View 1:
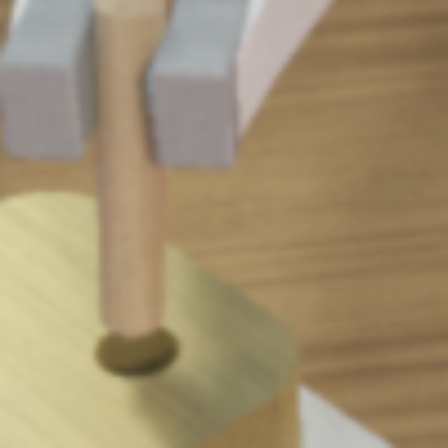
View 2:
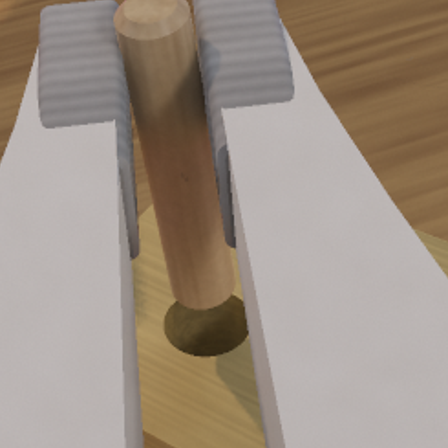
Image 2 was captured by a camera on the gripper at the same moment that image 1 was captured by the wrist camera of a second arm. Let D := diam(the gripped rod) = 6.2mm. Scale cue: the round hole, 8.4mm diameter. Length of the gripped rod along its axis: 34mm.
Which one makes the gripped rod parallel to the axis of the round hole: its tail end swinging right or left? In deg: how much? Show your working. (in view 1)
Tip at (132, 324)
30 mm back along its center line: (129, 33)
If it were straight, that would be at (100, 48)
The difference has a component of 31.1 px right
At about 11.81 px/mm, that's 31.1 / 11.81 = 2.6 mm
Its tail end leans asin(2.6 / 30) = 5° that way, so its tip points left
Answer: 5° left

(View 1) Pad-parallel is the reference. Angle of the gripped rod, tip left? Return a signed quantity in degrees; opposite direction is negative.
+4

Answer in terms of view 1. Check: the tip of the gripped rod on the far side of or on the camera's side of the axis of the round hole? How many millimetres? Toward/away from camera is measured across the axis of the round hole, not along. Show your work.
View 1: tip at (132, 324), round hole at (137, 350)
View 2: tip at (204, 288), round hole at (207, 322)
Let g be the gap along the axis, d the offset away from view 1's camera, and s the offset to the right in view 1
s ≈ -0.2 mm
In view 1 it looks 2.4 mm out along the axis: 0.78 g + 0.63 d = 2.4
In view 2 it looks 3.0 mm out along the axis: 0.7 g - 0.68 d - 0.21 s = 3.0
Solving: g = 3.6 mm, d = -0.6 mm
Answer: 0.6 mm to the camera's side
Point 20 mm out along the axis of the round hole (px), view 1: (117, 177)
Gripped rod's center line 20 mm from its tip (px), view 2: (174, 132)
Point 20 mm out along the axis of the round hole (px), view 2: (190, 153)
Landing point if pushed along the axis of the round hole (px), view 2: (207, 317)
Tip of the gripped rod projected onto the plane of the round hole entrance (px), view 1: (135, 354)

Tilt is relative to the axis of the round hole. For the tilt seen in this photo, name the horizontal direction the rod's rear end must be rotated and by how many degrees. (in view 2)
Right, 3°

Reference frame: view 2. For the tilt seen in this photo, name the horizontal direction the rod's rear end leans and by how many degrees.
Left, 3°
